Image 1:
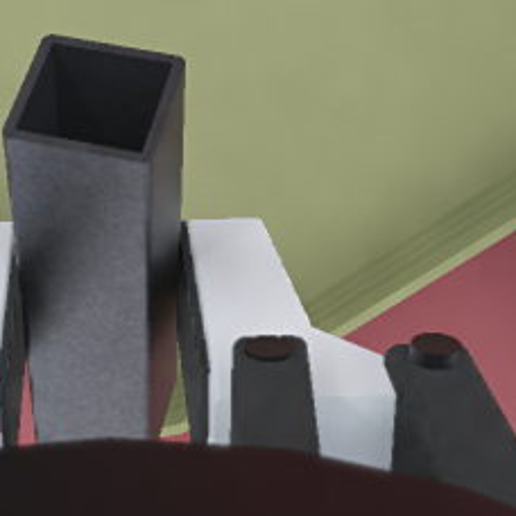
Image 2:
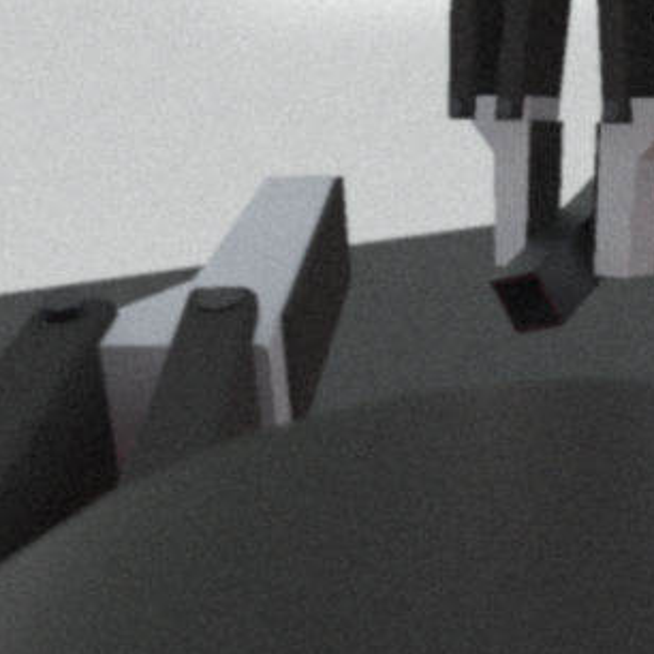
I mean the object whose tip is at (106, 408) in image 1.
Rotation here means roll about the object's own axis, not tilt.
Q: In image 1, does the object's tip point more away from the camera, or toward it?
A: Away

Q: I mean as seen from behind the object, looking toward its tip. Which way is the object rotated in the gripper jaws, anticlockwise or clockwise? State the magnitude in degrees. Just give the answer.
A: Clockwise, 16°
